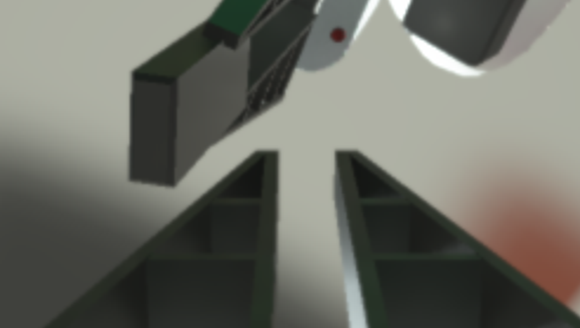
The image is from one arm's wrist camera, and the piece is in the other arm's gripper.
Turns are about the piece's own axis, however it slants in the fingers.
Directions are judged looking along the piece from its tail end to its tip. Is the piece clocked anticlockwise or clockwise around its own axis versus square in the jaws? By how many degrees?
clockwise, 18 degrees

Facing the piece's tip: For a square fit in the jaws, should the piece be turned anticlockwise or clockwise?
clockwise

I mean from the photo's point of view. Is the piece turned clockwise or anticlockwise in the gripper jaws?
anticlockwise

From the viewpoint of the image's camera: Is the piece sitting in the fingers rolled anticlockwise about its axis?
yes

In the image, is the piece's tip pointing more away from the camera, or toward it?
toward
